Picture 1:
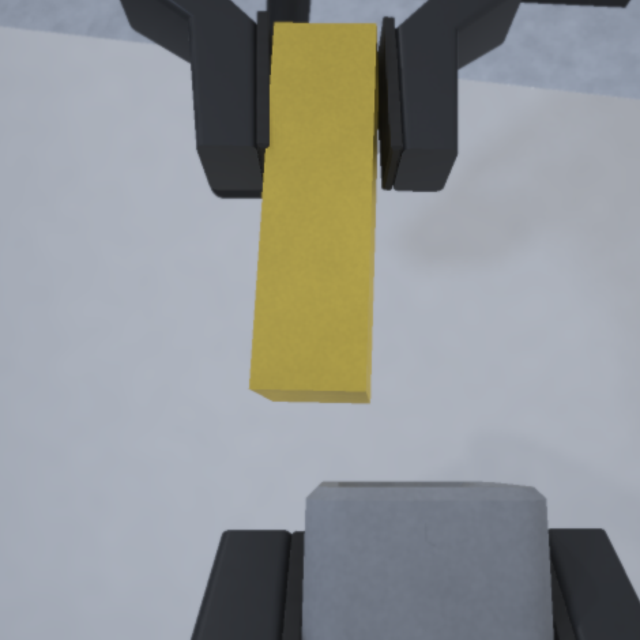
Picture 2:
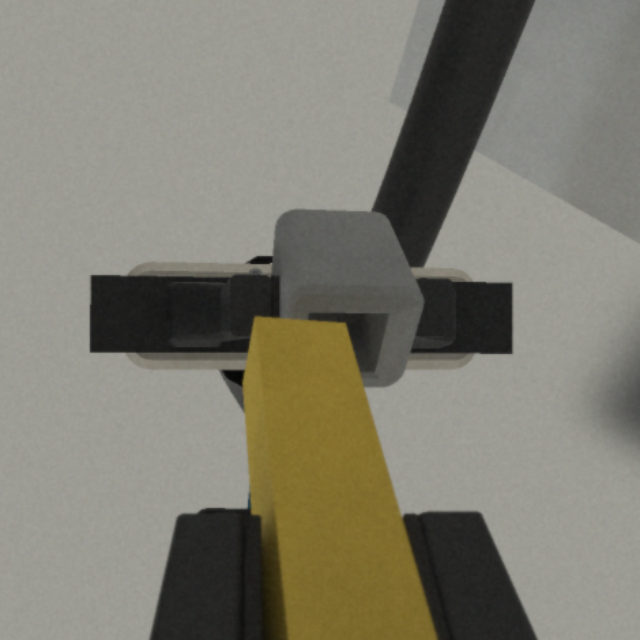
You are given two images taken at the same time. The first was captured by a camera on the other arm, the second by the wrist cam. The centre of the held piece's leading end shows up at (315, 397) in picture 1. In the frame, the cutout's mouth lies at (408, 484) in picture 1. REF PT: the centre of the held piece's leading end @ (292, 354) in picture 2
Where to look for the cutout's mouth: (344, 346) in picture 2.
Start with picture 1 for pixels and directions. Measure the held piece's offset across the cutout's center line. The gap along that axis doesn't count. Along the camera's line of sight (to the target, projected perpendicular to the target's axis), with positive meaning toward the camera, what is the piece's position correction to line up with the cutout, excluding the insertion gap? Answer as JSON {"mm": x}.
{"mm": 9.1}
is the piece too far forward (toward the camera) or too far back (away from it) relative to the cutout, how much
too far back, 9.1 mm
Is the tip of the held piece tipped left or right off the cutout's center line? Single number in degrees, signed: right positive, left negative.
-1
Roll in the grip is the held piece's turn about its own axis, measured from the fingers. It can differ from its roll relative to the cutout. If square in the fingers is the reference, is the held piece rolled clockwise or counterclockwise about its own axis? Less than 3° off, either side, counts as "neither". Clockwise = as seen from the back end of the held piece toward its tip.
clockwise
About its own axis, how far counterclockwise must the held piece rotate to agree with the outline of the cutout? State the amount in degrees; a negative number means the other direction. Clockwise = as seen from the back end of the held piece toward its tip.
+5
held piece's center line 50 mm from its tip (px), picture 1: (328, 111)
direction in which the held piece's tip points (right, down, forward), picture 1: [-0.02, 0.98, -0.20]
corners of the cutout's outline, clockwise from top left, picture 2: (309, 315), (390, 316), (375, 375), (301, 375)
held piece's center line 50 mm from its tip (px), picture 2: (338, 624)
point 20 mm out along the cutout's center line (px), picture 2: (361, 415)
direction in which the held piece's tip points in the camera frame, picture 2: [-0.11, -0.65, 0.75]
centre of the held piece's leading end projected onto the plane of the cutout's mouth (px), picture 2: (286, 312)
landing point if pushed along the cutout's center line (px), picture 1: (312, 481)
